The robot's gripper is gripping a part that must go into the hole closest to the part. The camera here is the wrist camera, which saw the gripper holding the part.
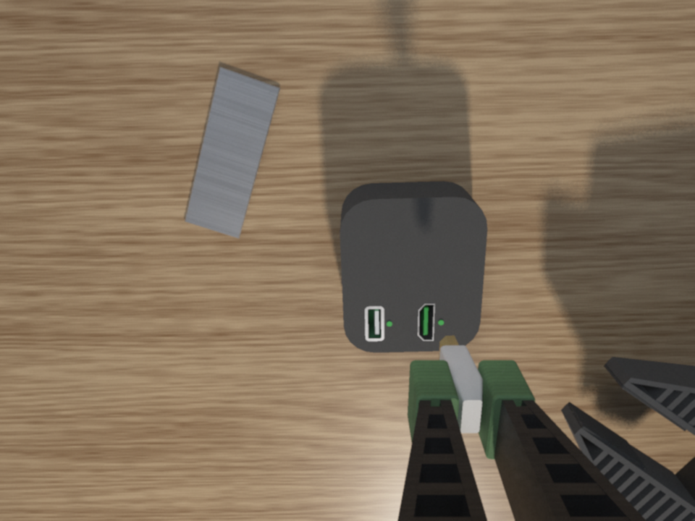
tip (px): (445, 354)
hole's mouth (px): (426, 322)
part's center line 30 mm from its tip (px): (468, 409)
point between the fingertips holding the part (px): (460, 389)
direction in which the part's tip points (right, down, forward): [-0.03, -0.33, 0.95]
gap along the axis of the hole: 22 mm
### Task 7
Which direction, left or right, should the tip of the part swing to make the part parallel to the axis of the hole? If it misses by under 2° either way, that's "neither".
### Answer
right
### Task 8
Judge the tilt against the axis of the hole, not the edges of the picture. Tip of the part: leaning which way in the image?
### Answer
Left
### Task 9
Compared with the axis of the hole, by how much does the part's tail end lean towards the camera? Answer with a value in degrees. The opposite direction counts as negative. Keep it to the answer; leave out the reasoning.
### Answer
2.9
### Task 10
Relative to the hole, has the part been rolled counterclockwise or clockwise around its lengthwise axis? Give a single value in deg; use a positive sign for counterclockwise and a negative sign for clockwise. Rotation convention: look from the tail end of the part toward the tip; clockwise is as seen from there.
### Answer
-1.7
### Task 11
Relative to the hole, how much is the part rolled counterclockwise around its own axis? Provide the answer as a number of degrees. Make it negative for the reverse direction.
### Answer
-1.7
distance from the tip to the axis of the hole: 3 mm
